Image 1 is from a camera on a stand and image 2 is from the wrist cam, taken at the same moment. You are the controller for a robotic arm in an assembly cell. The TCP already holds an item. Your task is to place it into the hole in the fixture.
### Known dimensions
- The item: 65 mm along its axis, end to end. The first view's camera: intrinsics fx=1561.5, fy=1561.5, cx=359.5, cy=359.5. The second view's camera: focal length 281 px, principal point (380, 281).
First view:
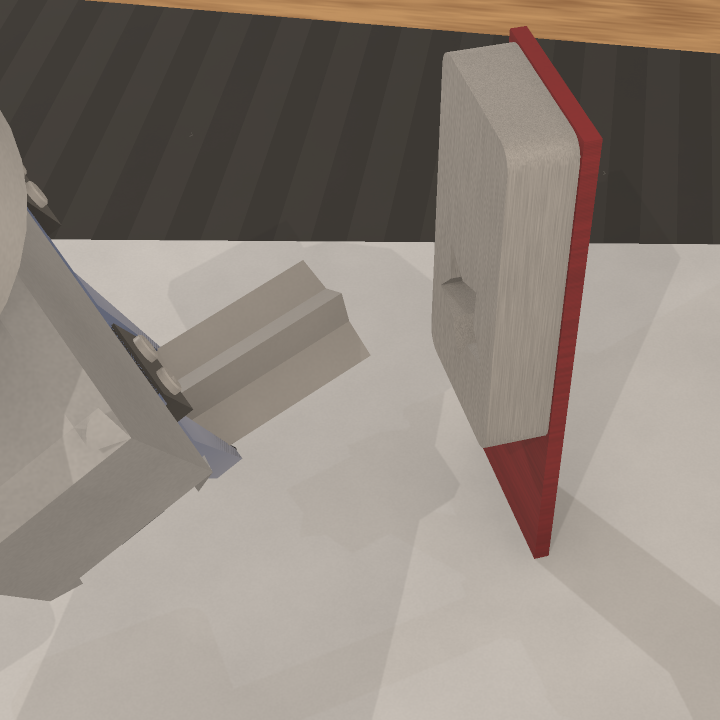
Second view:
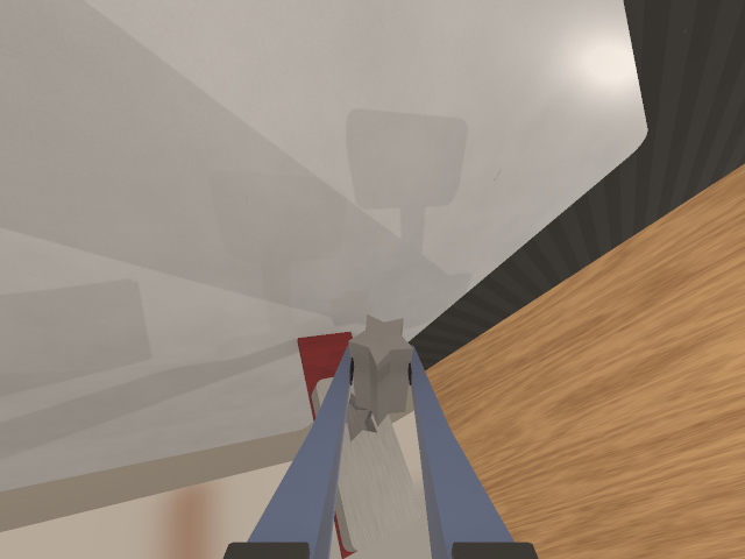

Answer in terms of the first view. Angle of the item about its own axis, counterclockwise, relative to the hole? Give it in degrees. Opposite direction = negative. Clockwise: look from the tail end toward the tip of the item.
6
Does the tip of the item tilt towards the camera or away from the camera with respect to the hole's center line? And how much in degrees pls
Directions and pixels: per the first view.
6° away
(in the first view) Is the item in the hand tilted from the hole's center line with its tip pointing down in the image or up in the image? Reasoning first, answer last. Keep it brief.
Tip at (334, 313)
30 mm back along its center line: (237, 374)
If it were straight, that would be at (219, 334)
The difference has a component of 42.2 px down in the image
At about 3.97 px/mm, that's 42.2 / 3.97 = 10.6 mm
Its tail end leans asin(10.6 / 30) = 21° that way, so its tip points up in the image
=> Up
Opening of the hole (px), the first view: (461, 308)
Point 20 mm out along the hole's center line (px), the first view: (387, 322)
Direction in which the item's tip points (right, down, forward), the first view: [0.81, -0.52, 0.26]
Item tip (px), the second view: (381, 400)
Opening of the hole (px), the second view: (358, 416)
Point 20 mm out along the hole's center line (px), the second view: (367, 405)
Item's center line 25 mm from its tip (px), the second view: (381, 379)
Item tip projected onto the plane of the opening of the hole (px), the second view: (364, 418)
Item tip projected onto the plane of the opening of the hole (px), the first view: (456, 290)
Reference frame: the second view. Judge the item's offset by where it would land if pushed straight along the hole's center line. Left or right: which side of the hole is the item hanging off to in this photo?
right
